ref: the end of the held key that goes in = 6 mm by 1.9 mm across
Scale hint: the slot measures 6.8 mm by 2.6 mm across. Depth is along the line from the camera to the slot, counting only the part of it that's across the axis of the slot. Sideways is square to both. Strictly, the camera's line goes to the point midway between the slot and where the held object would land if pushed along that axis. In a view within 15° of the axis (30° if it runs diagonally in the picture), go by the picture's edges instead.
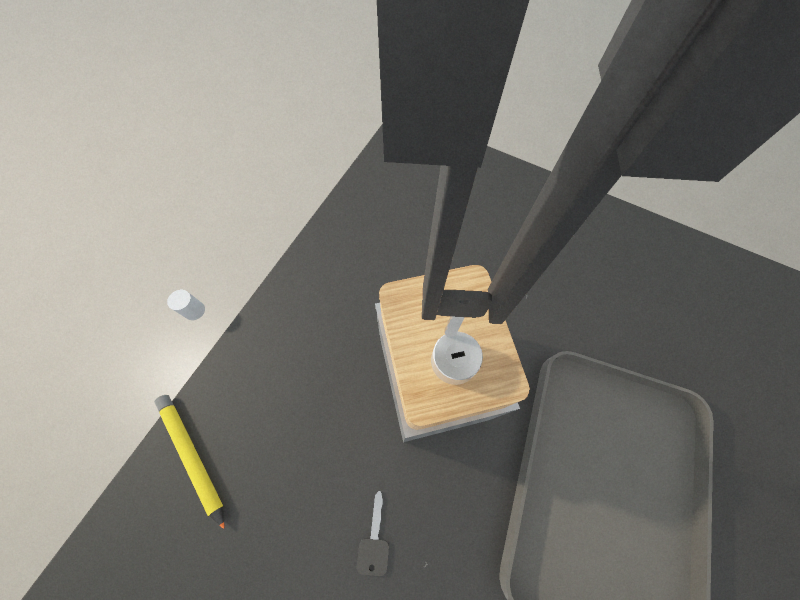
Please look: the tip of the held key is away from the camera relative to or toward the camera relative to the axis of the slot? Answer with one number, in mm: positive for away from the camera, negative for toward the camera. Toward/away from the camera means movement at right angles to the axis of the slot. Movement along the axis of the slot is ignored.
+6.9
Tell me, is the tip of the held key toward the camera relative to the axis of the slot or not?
no
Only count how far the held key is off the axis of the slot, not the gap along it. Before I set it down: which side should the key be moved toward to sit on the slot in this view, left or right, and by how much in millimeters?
Right, 8.4 millimeters
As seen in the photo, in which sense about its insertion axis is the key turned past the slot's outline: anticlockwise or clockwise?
clockwise
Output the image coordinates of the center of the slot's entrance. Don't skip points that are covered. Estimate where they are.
x=458, y=354
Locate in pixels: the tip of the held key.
x=448, y=335
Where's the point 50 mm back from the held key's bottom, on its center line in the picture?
x=466, y=294
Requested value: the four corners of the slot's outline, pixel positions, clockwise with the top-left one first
x=450, y=353, x=464, y=350, x=465, y=355, x=452, y=359
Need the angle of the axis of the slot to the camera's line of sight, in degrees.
17°
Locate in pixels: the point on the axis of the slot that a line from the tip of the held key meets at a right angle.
x=458, y=354
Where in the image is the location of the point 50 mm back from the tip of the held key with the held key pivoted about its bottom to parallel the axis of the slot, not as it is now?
x=466, y=294
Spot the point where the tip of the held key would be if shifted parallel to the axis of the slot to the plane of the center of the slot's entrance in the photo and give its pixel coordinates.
x=448, y=335
